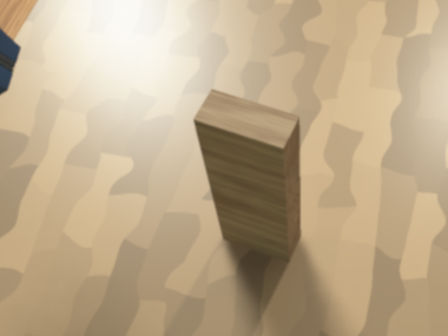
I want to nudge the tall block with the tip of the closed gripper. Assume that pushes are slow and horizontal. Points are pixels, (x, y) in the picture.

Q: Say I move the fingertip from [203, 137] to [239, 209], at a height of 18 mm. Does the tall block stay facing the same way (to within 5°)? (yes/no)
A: no
